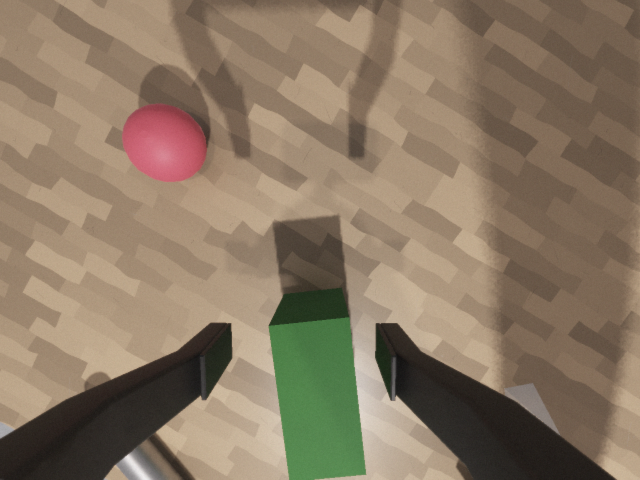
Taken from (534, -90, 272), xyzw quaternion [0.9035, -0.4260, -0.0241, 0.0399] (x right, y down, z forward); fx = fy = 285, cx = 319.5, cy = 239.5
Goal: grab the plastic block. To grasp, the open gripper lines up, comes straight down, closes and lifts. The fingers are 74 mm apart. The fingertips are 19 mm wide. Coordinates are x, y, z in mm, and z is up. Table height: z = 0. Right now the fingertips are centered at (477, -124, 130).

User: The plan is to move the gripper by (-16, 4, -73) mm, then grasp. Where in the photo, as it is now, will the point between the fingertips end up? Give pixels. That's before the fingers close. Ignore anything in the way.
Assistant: (292, 311)

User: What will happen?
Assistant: A finger hits the plastic block on the way in.
